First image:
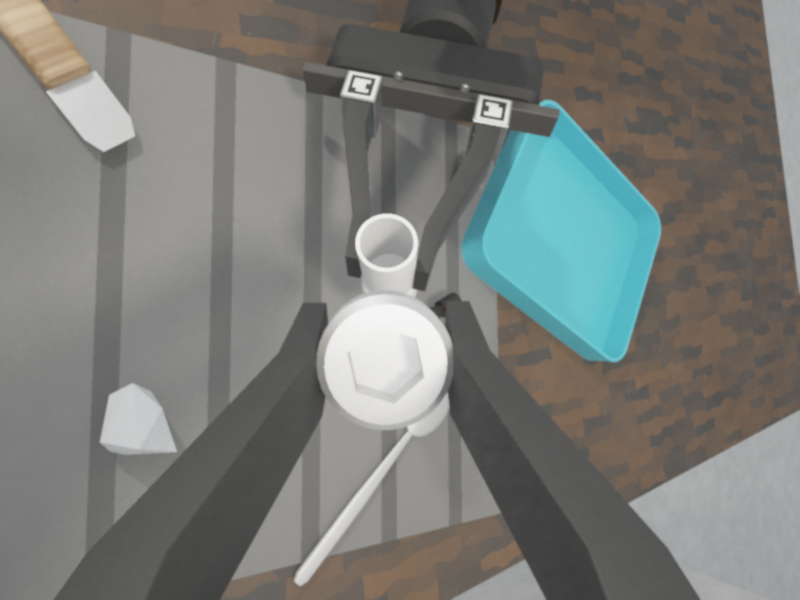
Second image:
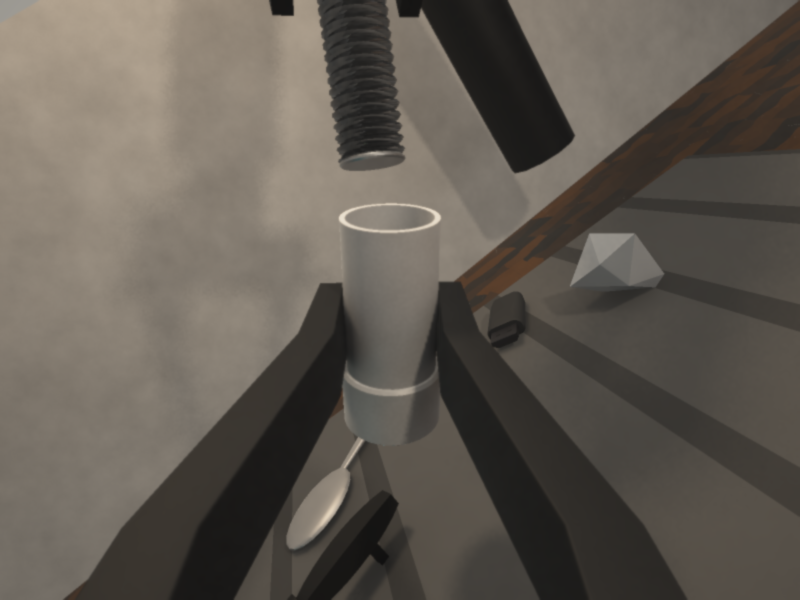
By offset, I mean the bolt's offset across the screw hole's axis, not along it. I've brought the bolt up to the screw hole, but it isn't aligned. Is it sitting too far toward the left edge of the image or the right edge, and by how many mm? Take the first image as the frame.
The left edge, 4.7 mm
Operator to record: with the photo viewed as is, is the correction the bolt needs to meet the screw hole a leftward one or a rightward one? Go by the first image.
Rightward
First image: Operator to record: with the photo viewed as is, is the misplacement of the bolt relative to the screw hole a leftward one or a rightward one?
Leftward
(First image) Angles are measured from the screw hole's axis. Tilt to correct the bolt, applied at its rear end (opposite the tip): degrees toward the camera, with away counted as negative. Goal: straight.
-21.9°
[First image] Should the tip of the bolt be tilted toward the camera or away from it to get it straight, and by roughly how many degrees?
Toward the camera, 21.9°
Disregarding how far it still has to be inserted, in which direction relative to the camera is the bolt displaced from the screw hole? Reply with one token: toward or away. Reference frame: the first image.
toward
